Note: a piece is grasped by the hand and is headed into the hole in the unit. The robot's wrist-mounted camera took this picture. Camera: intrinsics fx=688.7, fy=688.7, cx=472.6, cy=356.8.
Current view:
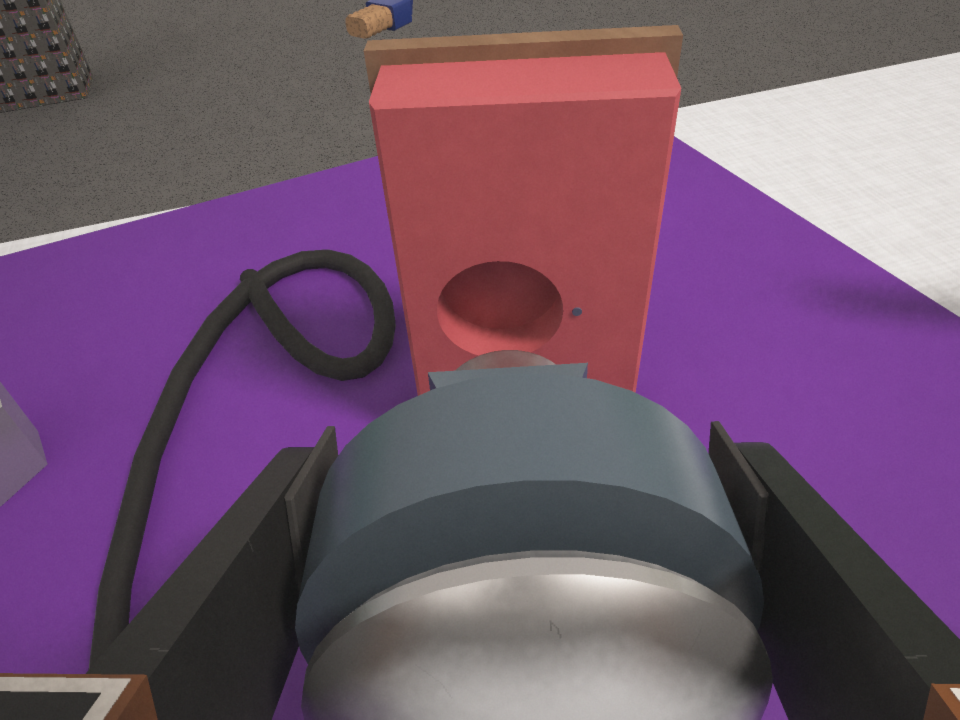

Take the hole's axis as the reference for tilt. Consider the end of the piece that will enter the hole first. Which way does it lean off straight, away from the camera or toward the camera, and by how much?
Away from the camera, 6°
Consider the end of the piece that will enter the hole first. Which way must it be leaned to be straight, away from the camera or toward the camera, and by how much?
Toward the camera, 6°
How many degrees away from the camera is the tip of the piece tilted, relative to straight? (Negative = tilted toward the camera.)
6°
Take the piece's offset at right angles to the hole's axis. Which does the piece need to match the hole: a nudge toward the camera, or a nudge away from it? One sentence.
It needs a nudge away from the camera.
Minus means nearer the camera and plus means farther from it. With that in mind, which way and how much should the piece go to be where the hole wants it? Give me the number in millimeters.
+1.4 mm
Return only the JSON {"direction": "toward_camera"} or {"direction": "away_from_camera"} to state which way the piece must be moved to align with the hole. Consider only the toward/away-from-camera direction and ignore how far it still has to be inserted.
{"direction": "away_from_camera"}
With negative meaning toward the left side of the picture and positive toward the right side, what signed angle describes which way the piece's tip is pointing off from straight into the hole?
-3°
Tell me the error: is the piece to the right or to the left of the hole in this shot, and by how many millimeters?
To the right, 1.4 millimeters
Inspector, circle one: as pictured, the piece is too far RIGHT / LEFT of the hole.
Right
